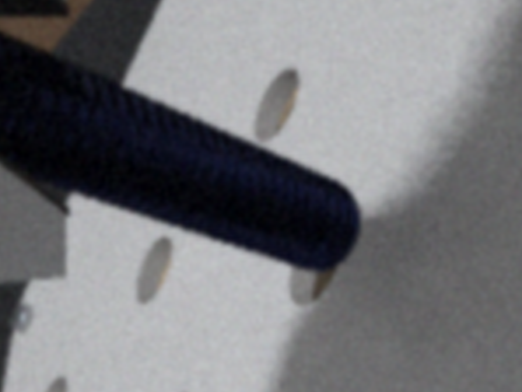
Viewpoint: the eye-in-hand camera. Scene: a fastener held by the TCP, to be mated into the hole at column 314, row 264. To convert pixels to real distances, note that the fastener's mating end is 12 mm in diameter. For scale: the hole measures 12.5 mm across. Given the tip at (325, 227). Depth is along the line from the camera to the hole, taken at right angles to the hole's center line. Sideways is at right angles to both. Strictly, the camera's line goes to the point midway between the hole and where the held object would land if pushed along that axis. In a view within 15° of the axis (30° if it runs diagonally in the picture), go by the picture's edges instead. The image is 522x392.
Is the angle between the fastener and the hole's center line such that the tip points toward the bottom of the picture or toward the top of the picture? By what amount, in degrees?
4° up
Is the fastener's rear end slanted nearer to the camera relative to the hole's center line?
Yes
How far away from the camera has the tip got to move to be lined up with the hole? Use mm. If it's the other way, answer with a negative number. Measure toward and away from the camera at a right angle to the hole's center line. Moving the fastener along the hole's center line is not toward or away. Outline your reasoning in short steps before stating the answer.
Tip at (325, 227), hole at (314, 264)
Gap along the axis ≈ 7.3 mm
Pushed straight in, it lands at (372, 250)
Its miss has a component of 46.7 px nearer to the camera
Scale that way ≈ 3.68 px/mm
Offset = 46.7 / 3.68 = 12.7 mm
Answer: 12.7
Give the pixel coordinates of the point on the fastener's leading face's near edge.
(358, 241)
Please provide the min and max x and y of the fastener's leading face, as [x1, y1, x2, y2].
[289, 181, 362, 273]
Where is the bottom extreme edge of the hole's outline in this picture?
(296, 305)
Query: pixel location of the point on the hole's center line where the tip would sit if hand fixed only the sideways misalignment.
(269, 242)
